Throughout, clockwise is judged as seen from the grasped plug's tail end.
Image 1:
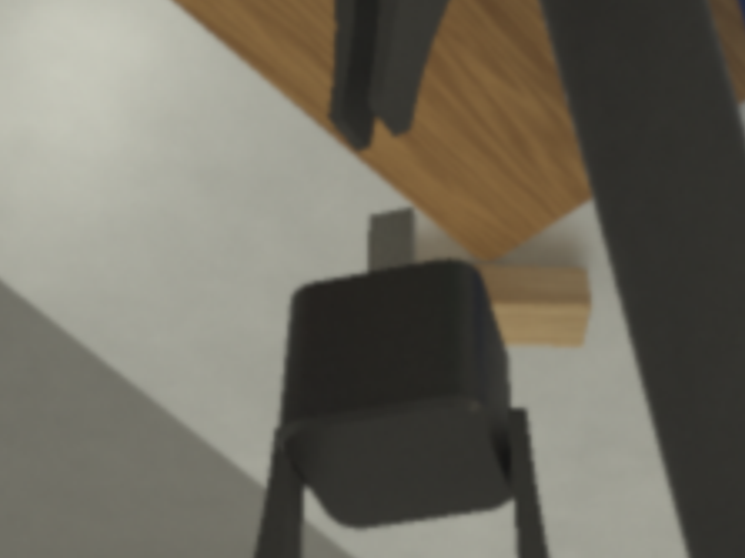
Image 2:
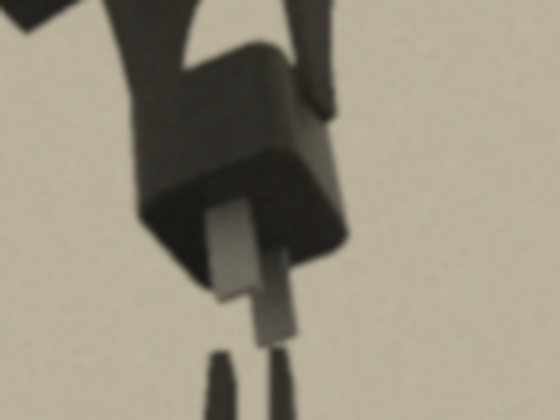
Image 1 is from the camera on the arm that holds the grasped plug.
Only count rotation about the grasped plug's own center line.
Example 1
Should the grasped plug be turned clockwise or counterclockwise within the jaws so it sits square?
clockwise
